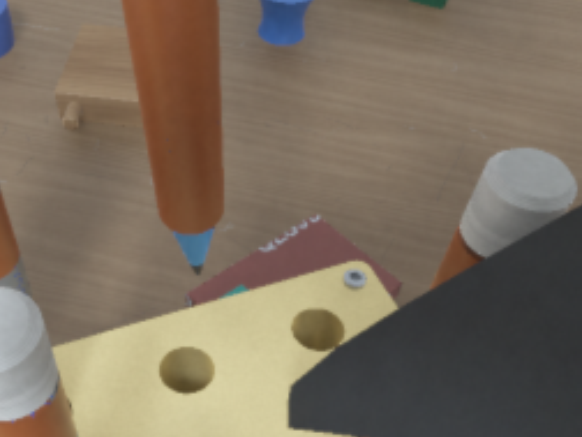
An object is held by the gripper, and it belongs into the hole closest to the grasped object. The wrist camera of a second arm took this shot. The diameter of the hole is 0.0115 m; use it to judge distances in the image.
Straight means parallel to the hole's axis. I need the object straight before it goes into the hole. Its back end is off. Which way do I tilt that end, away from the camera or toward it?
Away from the camera.

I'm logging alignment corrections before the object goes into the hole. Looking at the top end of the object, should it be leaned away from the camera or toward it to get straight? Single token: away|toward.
away

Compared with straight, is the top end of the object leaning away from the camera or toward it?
Toward

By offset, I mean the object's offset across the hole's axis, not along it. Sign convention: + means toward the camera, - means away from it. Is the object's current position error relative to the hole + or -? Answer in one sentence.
The error is -.

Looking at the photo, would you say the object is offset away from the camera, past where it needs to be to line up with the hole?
Yes

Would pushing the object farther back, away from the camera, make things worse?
Yes

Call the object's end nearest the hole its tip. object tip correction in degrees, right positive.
-3.6

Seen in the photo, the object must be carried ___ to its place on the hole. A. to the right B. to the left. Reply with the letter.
B
